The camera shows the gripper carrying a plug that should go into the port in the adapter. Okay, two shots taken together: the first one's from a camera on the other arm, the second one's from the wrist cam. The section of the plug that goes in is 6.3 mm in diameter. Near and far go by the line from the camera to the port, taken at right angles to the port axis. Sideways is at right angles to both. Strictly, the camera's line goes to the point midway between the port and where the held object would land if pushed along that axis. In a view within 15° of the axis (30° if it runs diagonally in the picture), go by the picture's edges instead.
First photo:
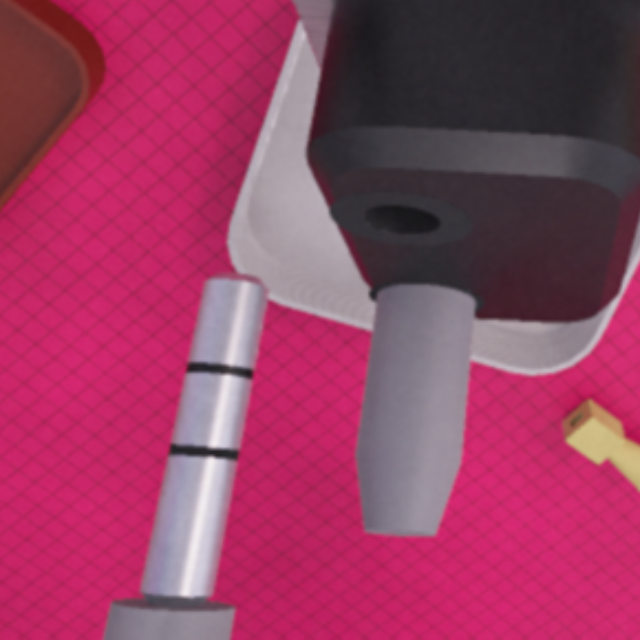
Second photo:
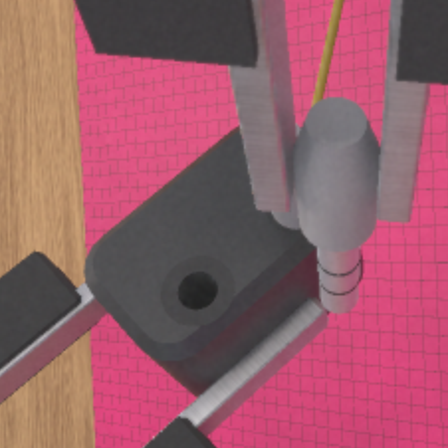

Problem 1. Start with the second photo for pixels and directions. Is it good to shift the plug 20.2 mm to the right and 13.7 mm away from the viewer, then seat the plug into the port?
No. That move goes the wrong way. Tilt the plug's back end 6 degrees to the left, pivoting on its leading end. Move the plug 20.2 mm to the left and 13.7 mm away from the viewer. Then push it straight in.
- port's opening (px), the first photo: (401, 219)
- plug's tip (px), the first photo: (238, 277)
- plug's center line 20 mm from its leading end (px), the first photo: (197, 486)
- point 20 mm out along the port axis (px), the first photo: (370, 457)
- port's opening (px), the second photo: (197, 290)
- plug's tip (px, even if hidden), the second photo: (339, 298)
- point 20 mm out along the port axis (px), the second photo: (164, 246)
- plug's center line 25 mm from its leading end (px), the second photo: (338, 232)
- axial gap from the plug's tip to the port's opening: 0.9 mm
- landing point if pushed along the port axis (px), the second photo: (340, 299)
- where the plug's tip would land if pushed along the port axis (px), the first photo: (240, 268)
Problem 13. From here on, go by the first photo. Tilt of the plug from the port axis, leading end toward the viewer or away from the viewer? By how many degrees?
6 degrees toward
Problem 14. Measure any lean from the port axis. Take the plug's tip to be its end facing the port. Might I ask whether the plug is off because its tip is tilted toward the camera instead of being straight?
Yes
